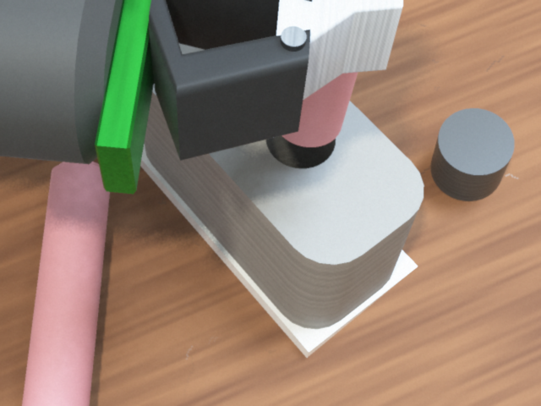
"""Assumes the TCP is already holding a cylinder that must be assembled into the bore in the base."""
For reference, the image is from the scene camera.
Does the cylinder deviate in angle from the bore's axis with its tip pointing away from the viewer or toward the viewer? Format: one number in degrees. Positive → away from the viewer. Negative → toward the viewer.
-4
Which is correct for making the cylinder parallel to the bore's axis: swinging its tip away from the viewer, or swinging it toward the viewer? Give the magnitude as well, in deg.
Away, 4°
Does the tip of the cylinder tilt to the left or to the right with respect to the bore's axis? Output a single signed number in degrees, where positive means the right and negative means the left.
-3
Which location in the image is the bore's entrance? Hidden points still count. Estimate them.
[300, 138]
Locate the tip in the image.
[306, 122]
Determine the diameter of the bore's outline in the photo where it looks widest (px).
70 px
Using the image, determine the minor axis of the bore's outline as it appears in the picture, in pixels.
59 px
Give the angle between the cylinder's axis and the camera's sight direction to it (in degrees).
37°
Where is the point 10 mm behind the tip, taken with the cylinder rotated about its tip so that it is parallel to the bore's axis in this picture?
[310, 100]
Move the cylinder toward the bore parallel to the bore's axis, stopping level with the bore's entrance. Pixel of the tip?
[304, 138]
